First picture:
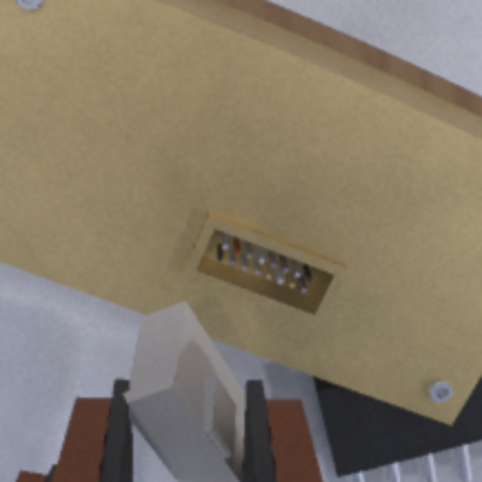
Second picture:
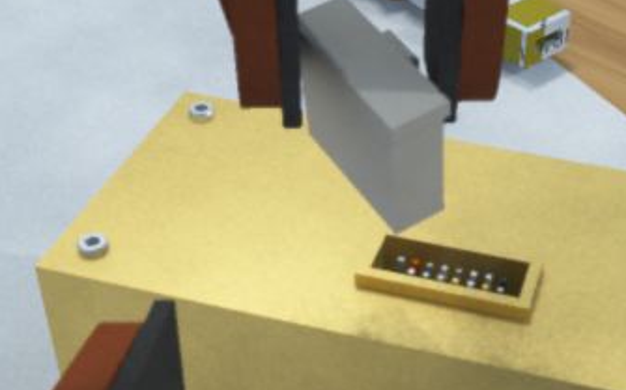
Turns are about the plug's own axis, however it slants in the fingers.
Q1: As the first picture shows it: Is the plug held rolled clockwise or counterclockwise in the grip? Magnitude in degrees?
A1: counterclockwise, 28.4 degrees
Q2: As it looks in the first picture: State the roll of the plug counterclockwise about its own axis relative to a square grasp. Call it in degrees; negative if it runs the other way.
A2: 28.4
